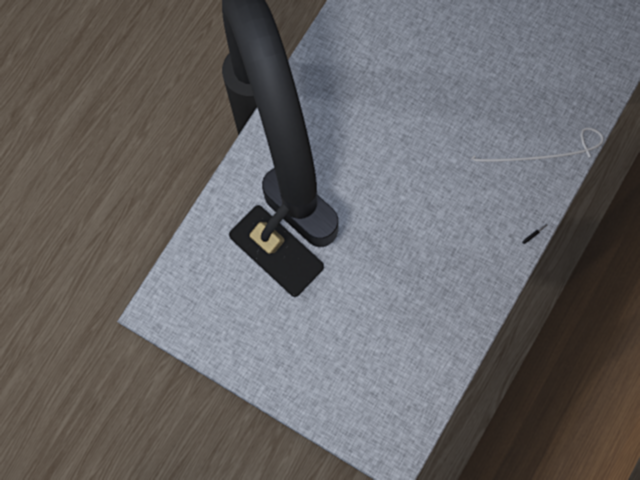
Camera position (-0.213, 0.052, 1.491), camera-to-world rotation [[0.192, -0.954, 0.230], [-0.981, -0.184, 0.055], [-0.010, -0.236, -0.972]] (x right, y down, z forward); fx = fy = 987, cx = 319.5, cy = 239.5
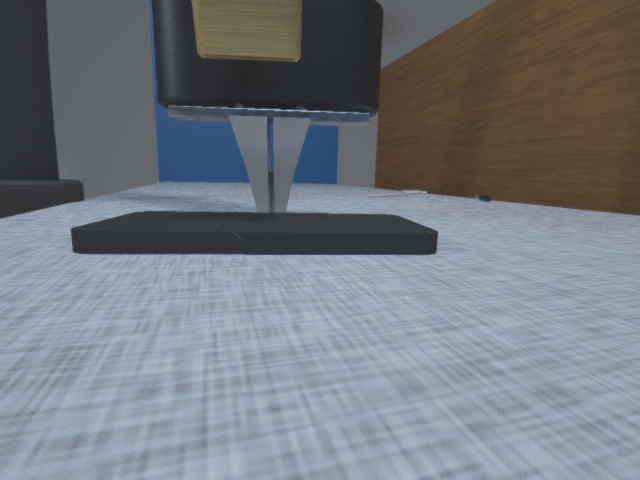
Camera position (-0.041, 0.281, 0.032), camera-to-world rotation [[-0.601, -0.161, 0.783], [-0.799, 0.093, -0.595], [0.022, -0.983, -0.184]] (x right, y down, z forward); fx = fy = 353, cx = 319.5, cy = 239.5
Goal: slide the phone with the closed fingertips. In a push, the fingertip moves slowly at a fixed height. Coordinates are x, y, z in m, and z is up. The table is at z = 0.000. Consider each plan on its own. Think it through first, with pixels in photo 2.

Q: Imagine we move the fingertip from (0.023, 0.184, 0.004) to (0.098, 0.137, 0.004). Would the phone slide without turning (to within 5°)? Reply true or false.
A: Center of mass: (267, 229)
Path: (438, 263) to (374, 224)
Looking along the push, its line passes 0.059 m right of the center of mass.
Pushing on the right turns it counterclockwise.
Answer: false

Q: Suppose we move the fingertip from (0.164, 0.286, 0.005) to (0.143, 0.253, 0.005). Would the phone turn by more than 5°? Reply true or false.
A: Center of mass: (267, 229)
Path: (43, 226) to (132, 227)
The line of the push goes through the center of mass.
That leaves almost no lever to turn it.
Answer: false

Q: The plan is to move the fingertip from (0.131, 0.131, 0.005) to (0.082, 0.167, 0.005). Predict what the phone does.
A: Center of mass: (267, 229)
Path: (344, 216) to (353, 231)
Looking along the push, its line passes 0.042 m left of the center of mass.
Pushing on the left turns it clockwise.
Answer: It slides, and turns clockwise by about 25° (seen from above).

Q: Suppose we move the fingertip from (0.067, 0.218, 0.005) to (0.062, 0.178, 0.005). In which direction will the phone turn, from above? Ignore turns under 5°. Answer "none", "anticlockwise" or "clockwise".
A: Center of mass: (267, 229)
Path: (278, 248) to (367, 240)
Looking along the push, its line passes 0.044 m right of the center of mass.
Pushing on the right turns it counterclockwise.
Answer: anticlockwise

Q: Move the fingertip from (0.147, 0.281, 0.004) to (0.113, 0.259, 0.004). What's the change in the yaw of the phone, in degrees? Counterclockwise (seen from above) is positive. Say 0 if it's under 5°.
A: Center of mass: (267, 229)
Path: (57, 232) to (128, 240)
Looking along the push, its line passes 0.048 m right of the center of mass.
Pushing on the right turns it counterclockwise.
Answer: 12

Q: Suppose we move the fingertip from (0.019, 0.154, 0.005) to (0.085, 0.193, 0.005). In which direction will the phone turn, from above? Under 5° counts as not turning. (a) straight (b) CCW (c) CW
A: Center of mass: (267, 229)
Path: (500, 253) to (307, 235)
Looking along the push, its line passes 0.006 m left of the center of mass.
The fingertip meets that side 63° from head-on, so it slides along it, and the force ends up right of the center of mass.
That turns it counterclockwise.
Answer: b
